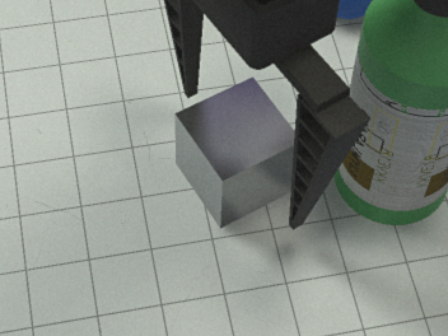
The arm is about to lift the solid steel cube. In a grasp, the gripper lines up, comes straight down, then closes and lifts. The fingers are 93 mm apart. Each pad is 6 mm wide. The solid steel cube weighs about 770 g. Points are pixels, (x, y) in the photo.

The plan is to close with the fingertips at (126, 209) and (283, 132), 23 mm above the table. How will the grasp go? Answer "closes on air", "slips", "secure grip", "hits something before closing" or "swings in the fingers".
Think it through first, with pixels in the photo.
Way in: clear.
The fingers overlap it by 24 mm from their tips.
Width at the pads: 46 mm
Once gripped, the pads press on it head-on.
Weight: about 770 g
Center of mass: (236, 152), 1 mm horizontally from the middle of where it's gripped
The pads can hold that.
Answer: secure grip
